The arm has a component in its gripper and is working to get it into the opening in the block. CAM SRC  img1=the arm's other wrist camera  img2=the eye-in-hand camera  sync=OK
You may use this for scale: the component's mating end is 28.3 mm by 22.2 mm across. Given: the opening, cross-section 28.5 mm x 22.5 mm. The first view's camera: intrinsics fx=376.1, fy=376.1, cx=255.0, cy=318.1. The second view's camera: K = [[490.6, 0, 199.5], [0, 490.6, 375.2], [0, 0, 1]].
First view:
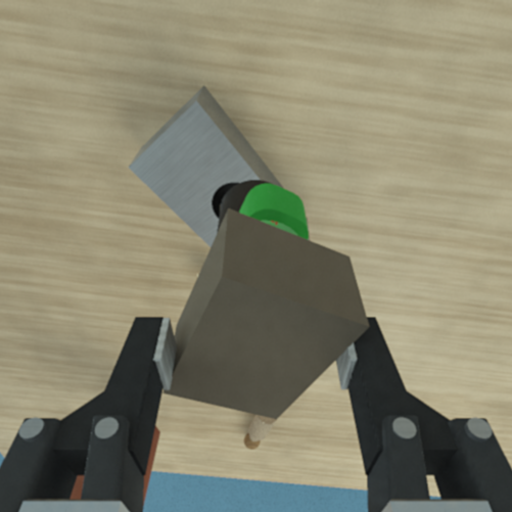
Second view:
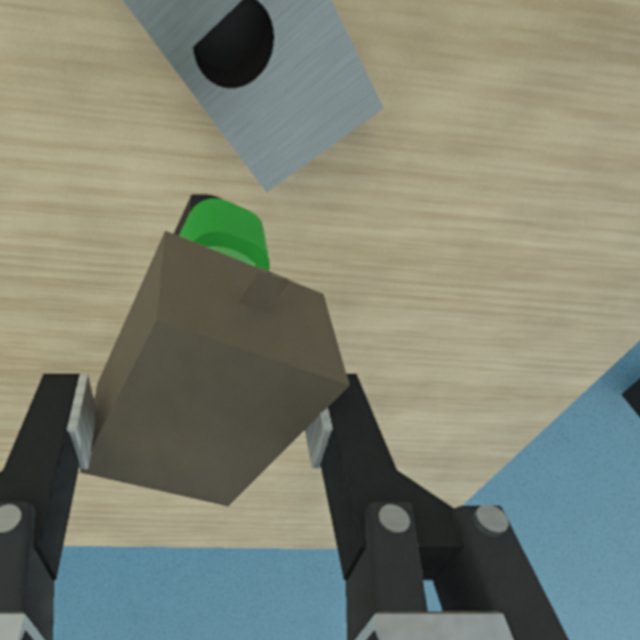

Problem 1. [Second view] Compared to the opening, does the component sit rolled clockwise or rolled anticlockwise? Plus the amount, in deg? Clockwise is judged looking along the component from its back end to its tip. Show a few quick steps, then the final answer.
Across its tip, its midline runs from (168, 222) to (230, 248)
Matched to the opening, that would run from (177, 210) to (220, 258)
So it's rolled about 27° anticlockwise
=> Anticlockwise, 27 degrees

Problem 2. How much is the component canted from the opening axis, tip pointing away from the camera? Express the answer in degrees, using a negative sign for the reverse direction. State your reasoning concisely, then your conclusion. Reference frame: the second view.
If it were straight, the component would be seen about 32° from end-on
It's seen about 31° from end-on
Its back end leans 32 - 31 = 1° nearer to the camera, so its tip points further from the camera
=> 1

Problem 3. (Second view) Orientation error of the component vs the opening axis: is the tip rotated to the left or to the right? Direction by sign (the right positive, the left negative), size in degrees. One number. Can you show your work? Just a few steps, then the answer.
Tip at (200, 235)
50 mm back along its center line: (200, 347)
If it were straight, that would be at (208, 350)
The difference has a component of 7.2 px to the left
At about 4.19 px/mm, that's 7.2 / 4.19 = 1.7 mm
Its back end leans asin(1.7 / 50) = 2° that way, so its tip points to the right
=> 2

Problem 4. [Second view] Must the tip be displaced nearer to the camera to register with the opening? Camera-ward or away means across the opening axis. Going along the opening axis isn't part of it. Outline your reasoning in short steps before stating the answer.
The second view: tip at (200, 235), opening at (233, 43)
The first view: tip at (255, 211), opening at (235, 205)
Let g be the gap along the axis, d the offset away from the second view's camera, and s the offset to the right in the second view
s ≈ -20.3 mm
In the second view it looks 42.3 mm out along the axis: 0.26 g + 0.95 d + 0.19 s = 42.3
In the first view it looks 1.1 mm out along the axis: 0.48 g - 0.82 d + 0.31 s = 1.1
Solving: g = 67.1 mm, d = 30.2 mm
=> Yes
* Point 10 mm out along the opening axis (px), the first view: (234, 214)
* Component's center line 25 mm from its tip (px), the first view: (255, 249)
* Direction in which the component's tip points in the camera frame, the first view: [0.00, -0.73, 0.69]
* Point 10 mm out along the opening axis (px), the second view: (236, 52)
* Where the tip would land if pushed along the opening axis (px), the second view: (193, 143)
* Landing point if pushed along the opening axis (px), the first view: (260, 147)

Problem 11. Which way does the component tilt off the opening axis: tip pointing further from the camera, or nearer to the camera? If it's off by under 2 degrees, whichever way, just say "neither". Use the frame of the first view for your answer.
neither

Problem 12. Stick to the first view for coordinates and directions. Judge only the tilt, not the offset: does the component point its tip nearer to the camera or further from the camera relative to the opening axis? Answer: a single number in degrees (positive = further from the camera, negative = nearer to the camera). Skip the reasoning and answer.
-1
